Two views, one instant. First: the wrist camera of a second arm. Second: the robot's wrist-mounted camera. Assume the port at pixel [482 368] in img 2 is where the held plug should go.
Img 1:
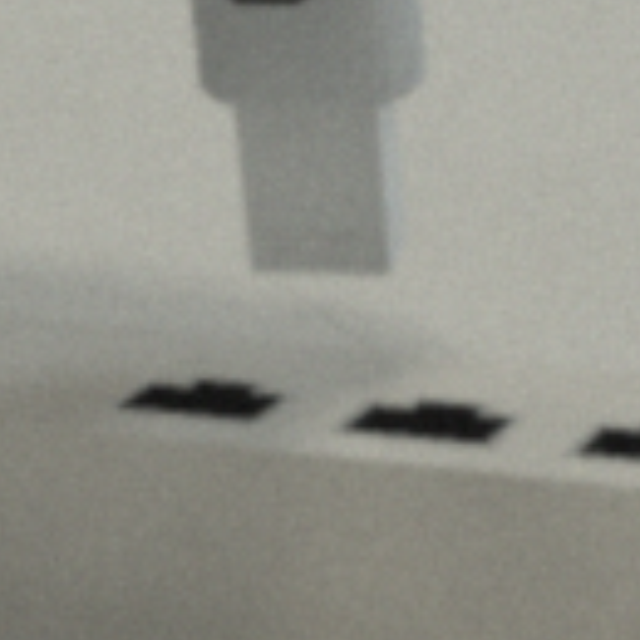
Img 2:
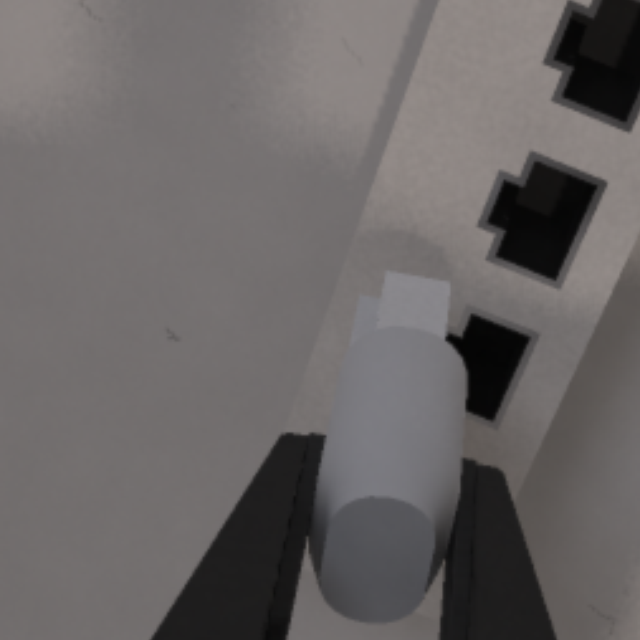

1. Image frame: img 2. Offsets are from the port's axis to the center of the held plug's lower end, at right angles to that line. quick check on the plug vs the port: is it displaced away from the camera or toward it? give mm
toward the camera, 8.0 mm

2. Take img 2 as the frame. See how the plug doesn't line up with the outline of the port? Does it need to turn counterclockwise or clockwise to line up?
clockwise

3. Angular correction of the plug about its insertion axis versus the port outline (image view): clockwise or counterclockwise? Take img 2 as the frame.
clockwise

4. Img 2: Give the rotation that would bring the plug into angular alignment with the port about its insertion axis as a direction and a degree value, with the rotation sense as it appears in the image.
clockwise 9 deg

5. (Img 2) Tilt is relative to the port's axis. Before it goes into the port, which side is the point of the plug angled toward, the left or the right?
It's angled toward the left.

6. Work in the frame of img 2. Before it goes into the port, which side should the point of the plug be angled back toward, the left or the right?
It should be angled back toward the right.

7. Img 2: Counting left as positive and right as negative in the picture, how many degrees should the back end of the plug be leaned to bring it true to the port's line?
8°

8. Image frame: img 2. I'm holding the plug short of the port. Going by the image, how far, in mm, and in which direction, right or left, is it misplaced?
9.0 mm, left

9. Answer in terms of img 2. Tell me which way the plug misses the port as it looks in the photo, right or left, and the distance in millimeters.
Left, 9.0 millimeters

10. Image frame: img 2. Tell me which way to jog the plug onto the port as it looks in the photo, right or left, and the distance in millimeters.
Right, 9.0 millimeters
